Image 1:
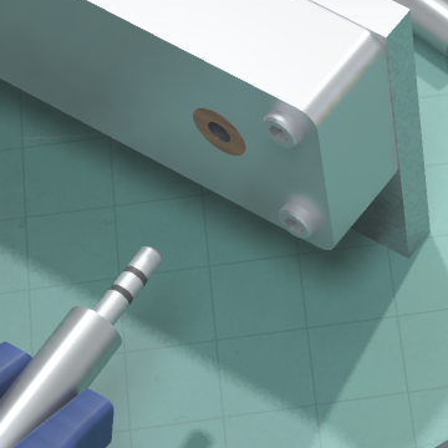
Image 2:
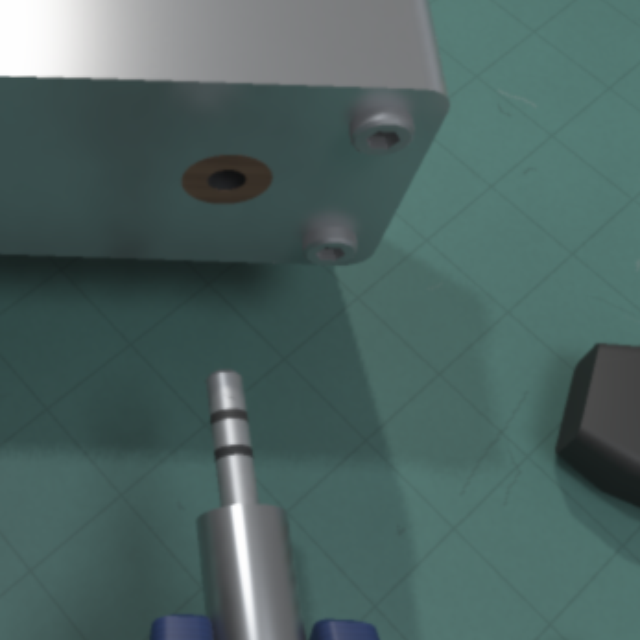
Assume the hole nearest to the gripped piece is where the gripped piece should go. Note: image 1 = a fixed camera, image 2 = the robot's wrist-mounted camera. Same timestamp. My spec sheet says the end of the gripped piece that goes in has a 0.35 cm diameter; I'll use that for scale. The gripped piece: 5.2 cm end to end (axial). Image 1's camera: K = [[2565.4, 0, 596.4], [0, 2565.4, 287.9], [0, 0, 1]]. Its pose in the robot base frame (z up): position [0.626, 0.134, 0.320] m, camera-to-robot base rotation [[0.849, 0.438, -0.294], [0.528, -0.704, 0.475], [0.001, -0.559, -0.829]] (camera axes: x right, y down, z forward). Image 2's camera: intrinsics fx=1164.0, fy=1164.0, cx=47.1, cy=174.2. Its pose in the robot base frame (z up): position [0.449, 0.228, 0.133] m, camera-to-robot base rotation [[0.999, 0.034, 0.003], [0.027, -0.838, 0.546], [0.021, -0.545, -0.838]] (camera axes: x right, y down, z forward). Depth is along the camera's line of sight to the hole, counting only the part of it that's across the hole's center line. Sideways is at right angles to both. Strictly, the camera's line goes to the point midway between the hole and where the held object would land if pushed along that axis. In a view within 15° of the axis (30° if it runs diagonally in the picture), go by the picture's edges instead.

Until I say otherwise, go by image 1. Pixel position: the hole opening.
[219, 131]

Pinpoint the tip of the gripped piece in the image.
[153, 252]

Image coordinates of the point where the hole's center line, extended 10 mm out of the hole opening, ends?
[175, 181]

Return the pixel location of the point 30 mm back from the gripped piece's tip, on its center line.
[27, 415]

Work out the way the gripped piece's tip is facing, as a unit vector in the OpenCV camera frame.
[0.47, -0.73, 0.49]

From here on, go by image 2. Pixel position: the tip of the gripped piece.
[223, 374]

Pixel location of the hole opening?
[226, 179]

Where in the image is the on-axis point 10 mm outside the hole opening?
[232, 269]

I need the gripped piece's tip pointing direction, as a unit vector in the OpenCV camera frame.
[-0.04, -0.84, 0.55]

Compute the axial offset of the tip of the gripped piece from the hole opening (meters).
0.017 m

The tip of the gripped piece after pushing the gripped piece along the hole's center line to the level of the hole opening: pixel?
[214, 224]

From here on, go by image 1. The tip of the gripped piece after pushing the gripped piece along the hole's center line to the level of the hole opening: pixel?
[226, 169]

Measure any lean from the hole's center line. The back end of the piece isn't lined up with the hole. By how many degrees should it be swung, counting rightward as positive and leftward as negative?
-3°

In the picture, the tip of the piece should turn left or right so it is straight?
right

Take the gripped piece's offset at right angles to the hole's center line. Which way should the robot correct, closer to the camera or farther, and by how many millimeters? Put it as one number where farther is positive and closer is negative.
-8 mm

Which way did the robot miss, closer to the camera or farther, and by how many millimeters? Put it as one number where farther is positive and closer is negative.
+8 mm

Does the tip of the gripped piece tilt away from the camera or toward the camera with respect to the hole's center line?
Away

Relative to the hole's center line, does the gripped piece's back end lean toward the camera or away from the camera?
Toward

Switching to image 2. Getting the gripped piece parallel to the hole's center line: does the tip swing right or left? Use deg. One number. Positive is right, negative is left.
4

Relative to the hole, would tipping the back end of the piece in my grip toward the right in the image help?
No

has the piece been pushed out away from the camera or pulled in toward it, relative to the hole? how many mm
pushed out away from the camera, 9 mm

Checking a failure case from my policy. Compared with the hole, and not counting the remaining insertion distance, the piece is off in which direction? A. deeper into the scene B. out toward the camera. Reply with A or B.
A
